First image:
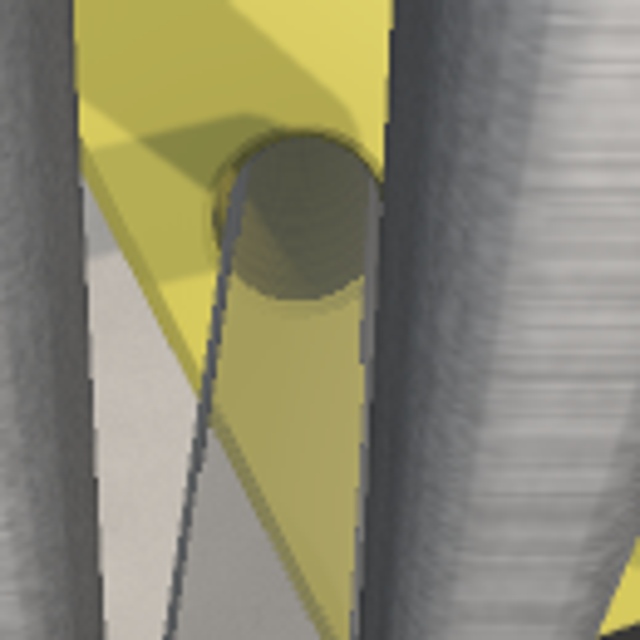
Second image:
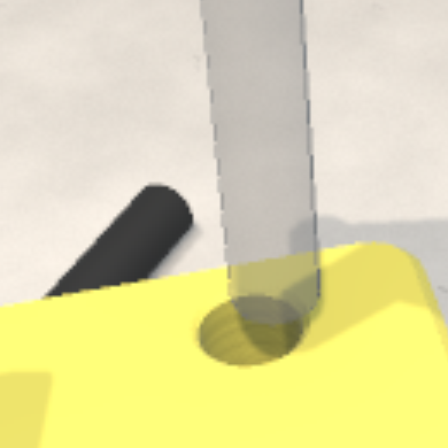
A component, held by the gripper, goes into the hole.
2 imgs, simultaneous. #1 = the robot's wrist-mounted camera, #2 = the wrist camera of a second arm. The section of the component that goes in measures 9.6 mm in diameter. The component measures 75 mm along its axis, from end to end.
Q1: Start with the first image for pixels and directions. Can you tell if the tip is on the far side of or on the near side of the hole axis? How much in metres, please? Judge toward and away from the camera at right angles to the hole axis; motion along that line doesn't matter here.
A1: 0.0033 m to the near side

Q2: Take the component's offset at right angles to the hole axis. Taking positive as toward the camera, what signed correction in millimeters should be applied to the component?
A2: -3.3 mm

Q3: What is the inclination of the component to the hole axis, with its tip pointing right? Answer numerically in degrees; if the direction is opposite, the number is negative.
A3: +4

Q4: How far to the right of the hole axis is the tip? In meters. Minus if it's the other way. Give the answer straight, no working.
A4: +0.0004
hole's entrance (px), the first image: (299, 224)
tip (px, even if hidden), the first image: (305, 207)
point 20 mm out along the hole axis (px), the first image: (306, 390)
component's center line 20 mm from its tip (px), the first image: (287, 378)
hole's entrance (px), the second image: (250, 324)
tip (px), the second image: (275, 299)
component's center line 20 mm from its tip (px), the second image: (263, 140)
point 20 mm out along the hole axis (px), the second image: (232, 178)
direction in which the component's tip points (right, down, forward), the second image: [0.03, 0.81, 0.58]
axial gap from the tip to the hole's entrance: 0.0043 m
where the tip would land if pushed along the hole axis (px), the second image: (279, 329)
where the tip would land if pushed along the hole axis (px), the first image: (303, 174)
